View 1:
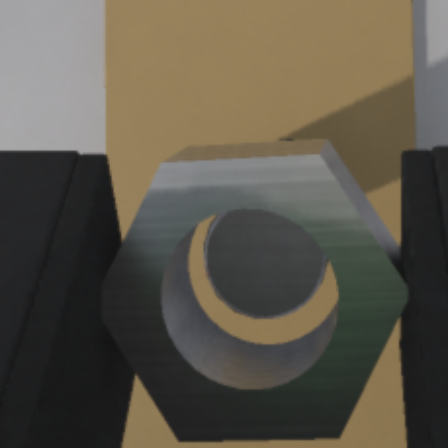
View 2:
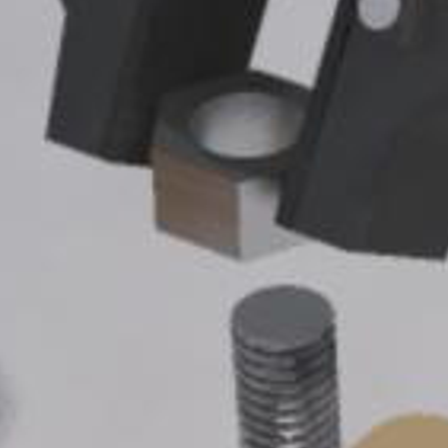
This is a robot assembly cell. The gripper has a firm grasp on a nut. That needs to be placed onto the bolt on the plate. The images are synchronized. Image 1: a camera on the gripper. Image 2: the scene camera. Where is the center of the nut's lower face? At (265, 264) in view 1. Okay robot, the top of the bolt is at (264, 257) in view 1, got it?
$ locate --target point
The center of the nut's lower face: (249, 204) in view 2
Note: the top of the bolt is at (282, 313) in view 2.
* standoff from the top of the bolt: 15.3 mm
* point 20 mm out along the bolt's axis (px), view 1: (244, 318)
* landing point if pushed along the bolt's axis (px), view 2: (257, 321)
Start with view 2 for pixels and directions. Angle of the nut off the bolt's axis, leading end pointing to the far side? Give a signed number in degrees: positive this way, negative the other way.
1.6
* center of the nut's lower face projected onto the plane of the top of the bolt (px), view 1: (278, 226)
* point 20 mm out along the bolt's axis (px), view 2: (273, 158)
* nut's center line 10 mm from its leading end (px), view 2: (247, 125)
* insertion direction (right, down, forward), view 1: [0.08, 0.03, 1.00]
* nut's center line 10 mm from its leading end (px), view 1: (249, 298)
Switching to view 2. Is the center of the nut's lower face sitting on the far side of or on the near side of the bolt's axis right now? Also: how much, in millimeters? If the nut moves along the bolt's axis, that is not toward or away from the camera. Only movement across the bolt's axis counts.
near side, 1.4 mm
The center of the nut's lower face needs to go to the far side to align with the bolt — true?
yes
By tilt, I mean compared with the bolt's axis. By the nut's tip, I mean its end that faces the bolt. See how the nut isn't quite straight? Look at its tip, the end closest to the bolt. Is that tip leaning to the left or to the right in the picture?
Left
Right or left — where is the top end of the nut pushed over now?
It is pushed over to the right.
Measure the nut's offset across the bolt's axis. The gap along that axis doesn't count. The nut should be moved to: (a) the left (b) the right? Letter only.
b
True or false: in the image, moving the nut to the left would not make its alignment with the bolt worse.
False
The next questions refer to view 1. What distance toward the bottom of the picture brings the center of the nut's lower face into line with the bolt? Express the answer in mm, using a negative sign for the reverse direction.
2.9
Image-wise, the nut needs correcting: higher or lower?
Lower
